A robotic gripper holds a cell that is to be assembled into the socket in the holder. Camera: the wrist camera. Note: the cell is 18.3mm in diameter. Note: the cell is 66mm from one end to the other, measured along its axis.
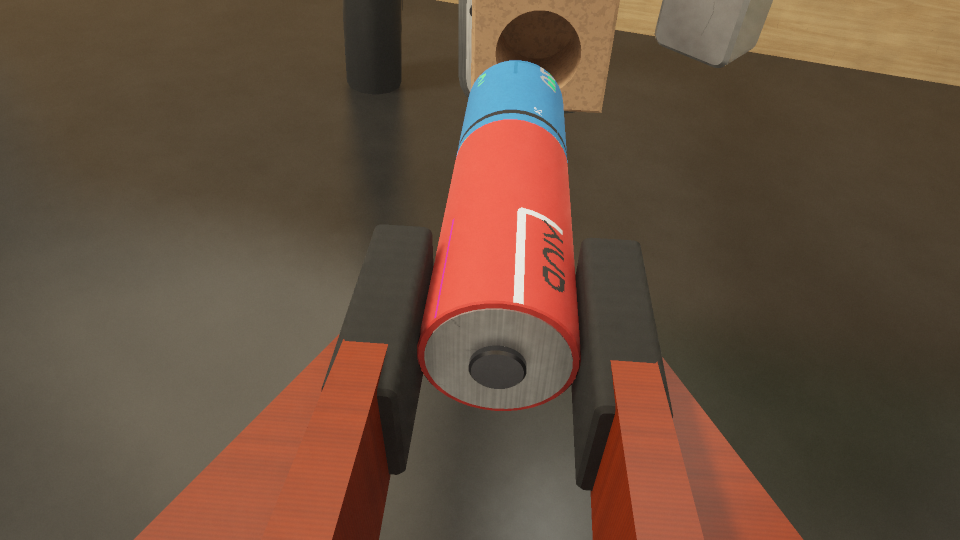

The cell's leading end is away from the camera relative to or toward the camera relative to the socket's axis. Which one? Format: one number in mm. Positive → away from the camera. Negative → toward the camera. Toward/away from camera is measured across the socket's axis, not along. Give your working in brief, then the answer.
Tip at [515, 106], socket at [538, 54]
Gap along the axis ≈ 27.6 mm
Pushed straight in, it lands at [519, 53]
Its miss has a component of 1.2 px toward the camera
Scale that way ≈ 4.37 px/mm
Offset = 1.2 / 4.37 = 0.3 mm
Answer: -0.3

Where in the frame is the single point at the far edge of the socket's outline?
[536, 95]

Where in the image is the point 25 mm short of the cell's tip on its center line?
[510, 174]

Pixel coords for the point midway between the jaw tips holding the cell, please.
[503, 275]

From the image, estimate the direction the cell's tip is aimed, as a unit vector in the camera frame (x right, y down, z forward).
[0.07, -0.65, 0.76]

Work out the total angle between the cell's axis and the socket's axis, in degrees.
0
